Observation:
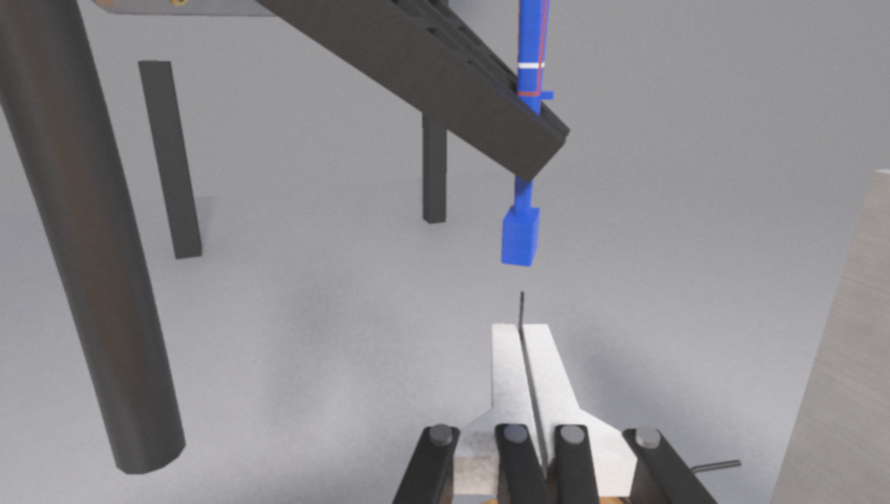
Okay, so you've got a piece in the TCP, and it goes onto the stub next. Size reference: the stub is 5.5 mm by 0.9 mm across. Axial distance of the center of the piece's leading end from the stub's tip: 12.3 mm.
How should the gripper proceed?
Swing the piece's back end 3° to the near side, pivoting on its leading end. Roll it 9° counterclockwise, as seen from its back end. Shift the piece 1.4 mm right. Then push it straight on.

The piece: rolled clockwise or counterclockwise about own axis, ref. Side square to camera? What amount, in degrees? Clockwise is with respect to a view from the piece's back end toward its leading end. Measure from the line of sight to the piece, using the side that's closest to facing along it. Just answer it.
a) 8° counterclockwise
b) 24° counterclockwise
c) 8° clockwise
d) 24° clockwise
c

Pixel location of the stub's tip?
(522, 296)

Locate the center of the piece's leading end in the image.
(519, 255)

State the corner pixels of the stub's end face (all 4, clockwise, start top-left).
(520, 291), (524, 291), (524, 302), (520, 302)

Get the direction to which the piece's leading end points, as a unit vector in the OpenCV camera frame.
[0.01, 0.91, 0.41]

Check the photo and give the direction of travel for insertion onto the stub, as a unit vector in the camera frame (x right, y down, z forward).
[0.01, 0.89, 0.46]

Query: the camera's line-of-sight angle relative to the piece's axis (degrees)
66°

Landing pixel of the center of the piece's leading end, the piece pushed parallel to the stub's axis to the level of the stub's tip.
(517, 296)
